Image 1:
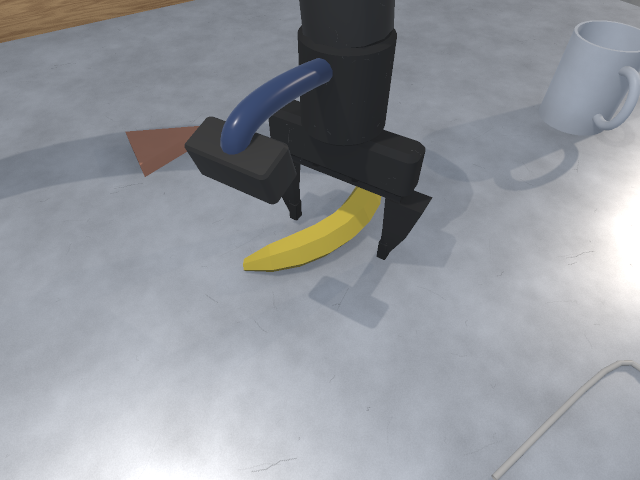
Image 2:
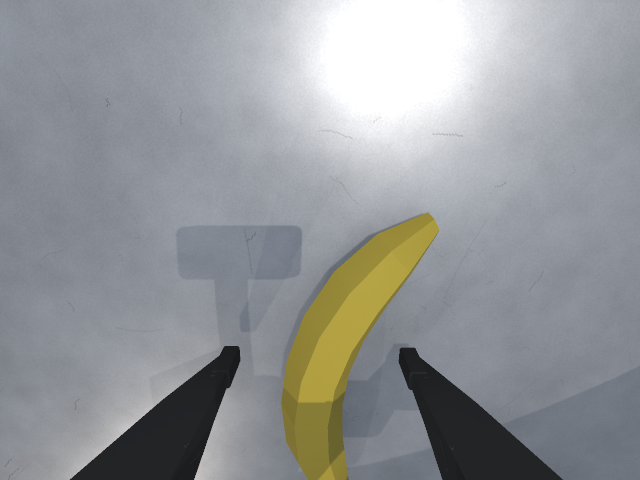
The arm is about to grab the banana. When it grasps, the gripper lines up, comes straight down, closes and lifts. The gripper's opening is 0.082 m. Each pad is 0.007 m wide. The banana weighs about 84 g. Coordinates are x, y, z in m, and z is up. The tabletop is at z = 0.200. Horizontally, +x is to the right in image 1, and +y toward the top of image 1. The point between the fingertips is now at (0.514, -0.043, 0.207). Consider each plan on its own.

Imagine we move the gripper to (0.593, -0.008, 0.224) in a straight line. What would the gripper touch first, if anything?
The banana

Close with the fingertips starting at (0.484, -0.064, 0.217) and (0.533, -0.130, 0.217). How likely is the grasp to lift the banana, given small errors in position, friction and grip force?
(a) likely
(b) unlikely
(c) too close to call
b

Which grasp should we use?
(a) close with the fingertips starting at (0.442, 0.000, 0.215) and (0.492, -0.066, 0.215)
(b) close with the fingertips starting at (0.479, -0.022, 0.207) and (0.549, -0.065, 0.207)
(b)
